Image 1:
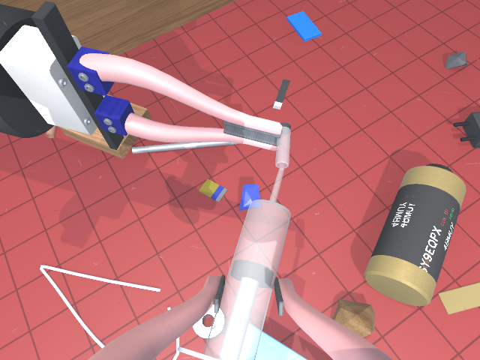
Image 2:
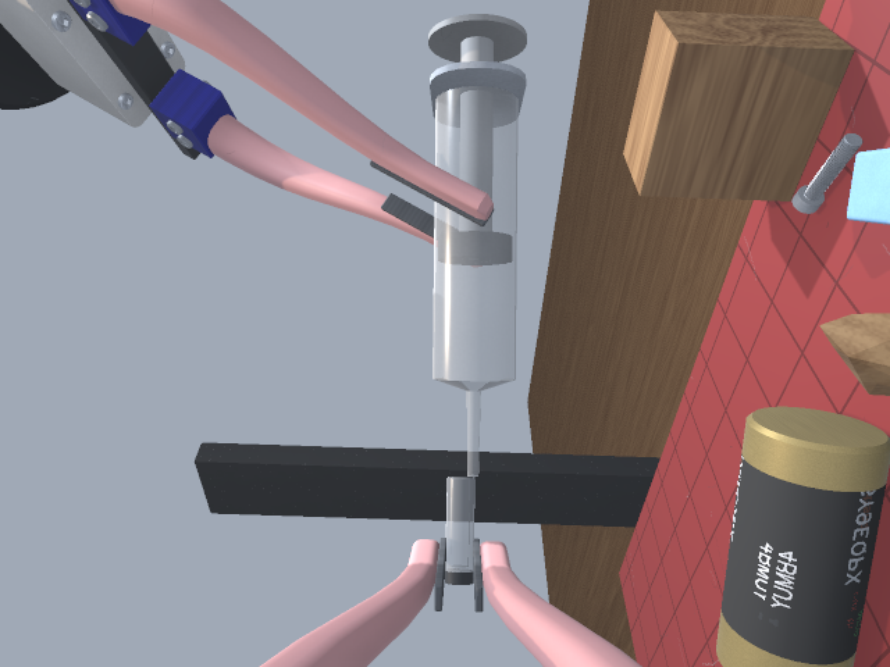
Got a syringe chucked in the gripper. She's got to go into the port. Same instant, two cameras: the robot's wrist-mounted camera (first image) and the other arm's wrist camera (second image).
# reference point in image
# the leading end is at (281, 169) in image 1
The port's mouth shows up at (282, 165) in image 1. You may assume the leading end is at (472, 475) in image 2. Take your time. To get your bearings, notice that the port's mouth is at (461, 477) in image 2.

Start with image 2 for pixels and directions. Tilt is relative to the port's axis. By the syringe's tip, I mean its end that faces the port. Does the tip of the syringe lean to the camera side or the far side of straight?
It leans to the far side, by 10°.

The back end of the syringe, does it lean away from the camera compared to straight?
No

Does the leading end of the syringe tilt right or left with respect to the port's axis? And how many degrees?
0 degrees
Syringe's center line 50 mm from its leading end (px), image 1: (256, 258)
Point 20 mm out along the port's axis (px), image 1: (279, 200)
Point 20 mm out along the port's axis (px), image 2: (462, 398)
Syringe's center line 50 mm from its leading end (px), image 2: (475, 278)
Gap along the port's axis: 0 mm
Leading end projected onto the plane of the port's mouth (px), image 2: (472, 477)
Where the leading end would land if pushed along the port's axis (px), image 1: (281, 168)

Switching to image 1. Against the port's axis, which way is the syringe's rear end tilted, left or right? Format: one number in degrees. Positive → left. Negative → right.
+10
